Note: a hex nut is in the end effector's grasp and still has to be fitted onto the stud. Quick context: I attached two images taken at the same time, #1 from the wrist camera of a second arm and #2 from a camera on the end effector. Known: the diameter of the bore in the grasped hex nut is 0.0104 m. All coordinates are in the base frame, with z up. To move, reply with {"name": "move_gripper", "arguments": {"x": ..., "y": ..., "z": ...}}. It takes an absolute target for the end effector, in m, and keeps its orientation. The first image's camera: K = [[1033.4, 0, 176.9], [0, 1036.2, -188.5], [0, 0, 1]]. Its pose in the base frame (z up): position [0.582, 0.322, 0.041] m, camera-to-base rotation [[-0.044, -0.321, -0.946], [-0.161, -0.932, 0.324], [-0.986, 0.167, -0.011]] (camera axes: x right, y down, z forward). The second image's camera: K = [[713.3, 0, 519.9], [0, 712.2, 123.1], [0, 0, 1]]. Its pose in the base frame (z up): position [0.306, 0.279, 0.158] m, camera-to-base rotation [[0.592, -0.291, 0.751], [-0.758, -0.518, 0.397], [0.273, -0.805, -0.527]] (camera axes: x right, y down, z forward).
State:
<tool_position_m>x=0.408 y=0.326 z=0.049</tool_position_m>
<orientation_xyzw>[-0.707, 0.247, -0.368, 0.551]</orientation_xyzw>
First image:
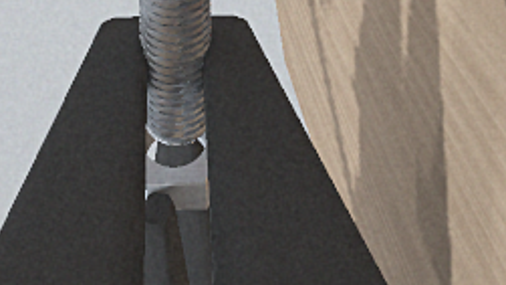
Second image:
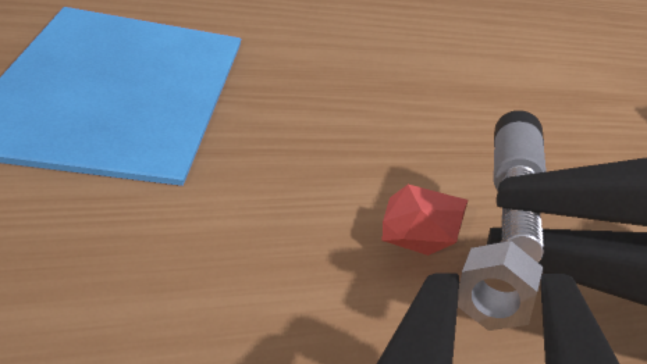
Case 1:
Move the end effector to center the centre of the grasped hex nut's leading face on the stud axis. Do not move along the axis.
{"name": "move_gripper", "arguments": {"x": 0.411, "y": 0.322, "z": 0.049}}
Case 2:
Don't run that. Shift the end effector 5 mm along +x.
{"name": "move_gripper", "arguments": {"x": 0.413, "y": 0.326, "z": 0.049}}
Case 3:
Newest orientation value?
[-0.707, 0.247, -0.368, 0.551]
